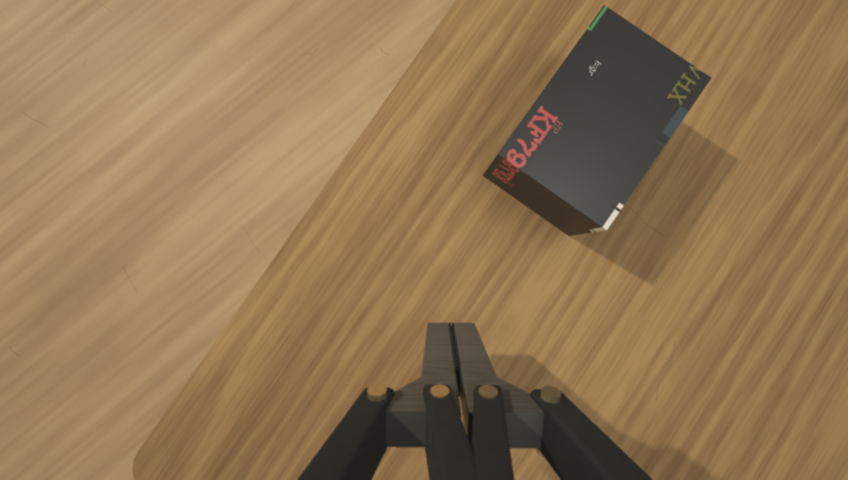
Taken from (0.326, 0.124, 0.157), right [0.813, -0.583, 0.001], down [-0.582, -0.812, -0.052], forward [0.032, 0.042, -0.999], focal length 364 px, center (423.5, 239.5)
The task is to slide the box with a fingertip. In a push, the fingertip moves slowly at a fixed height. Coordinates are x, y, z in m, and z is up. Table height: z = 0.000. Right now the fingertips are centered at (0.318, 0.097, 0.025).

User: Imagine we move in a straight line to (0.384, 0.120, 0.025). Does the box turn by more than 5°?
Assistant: No.
